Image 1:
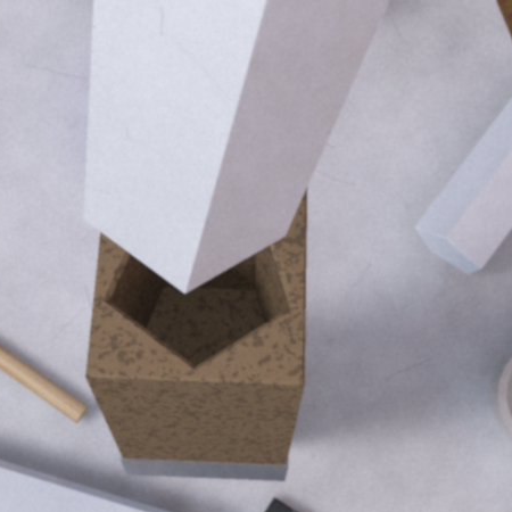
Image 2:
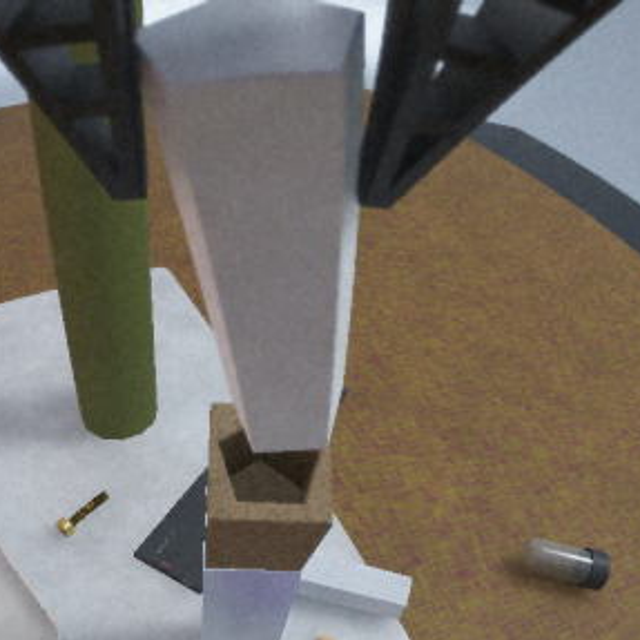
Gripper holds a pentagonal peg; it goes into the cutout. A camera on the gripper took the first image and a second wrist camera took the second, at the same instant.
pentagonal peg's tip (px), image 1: [186, 201]
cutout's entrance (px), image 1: [200, 275]
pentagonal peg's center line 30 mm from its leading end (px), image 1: [226, 30]
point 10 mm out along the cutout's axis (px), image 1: [198, 244]
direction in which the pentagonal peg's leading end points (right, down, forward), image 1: [-0.17, 0.40, 0.90]
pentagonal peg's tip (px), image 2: [287, 406]
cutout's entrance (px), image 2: [270, 459]
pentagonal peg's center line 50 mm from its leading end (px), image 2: [273, 242]
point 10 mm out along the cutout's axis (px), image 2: [275, 442]
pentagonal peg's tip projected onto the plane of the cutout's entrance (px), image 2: [274, 455]
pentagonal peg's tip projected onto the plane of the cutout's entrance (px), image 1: [194, 283]

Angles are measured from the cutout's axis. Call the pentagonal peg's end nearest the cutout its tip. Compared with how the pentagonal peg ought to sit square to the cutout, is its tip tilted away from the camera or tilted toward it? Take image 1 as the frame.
Toward it

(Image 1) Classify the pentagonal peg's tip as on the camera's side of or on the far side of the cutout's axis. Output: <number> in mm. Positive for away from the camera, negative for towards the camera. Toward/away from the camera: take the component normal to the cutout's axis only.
-1

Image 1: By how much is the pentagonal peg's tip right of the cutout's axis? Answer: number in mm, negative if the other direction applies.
-1

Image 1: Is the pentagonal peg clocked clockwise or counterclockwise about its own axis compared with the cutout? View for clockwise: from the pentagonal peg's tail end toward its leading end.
counterclockwise

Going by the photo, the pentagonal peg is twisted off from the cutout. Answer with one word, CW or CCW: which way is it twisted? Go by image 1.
CCW
